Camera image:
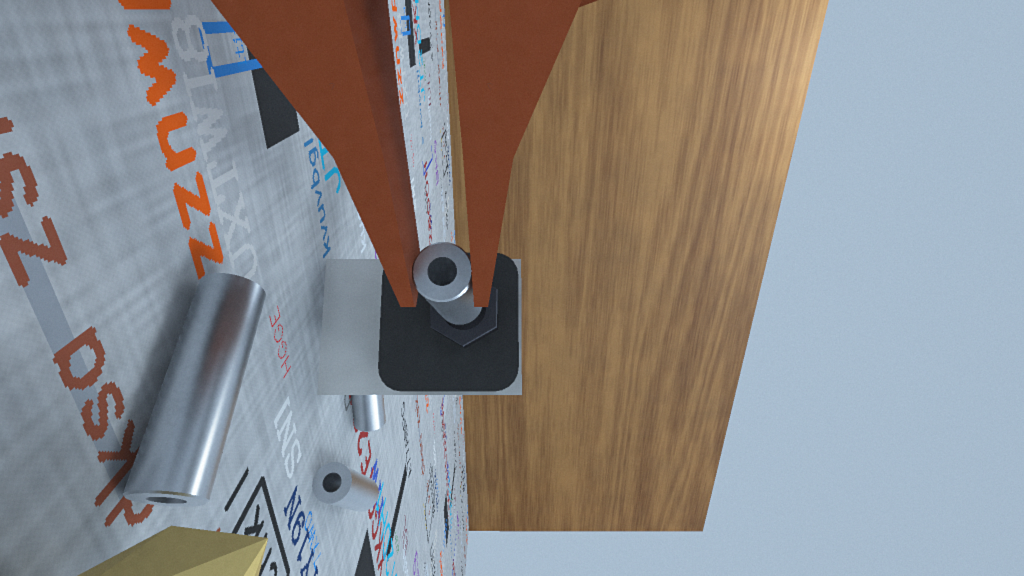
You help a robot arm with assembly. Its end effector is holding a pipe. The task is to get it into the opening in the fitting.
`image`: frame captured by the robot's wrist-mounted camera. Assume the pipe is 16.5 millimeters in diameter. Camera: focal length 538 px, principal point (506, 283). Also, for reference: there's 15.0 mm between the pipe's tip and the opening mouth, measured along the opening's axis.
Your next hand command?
It's lined up and straight, so push it straight in.
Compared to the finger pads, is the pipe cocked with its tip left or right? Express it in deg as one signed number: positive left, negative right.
0
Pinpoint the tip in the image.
(459, 302)
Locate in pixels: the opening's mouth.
(463, 307)
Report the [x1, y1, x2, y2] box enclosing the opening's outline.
[441, 286, 485, 329]
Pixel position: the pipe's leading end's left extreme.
(437, 302)
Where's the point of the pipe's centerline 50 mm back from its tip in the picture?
(443, 273)
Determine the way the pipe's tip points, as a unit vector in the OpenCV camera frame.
[0.00, 0.19, 0.98]
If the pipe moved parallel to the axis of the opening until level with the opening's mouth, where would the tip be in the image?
(463, 308)
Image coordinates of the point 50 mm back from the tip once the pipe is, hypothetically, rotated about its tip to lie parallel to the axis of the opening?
(443, 273)
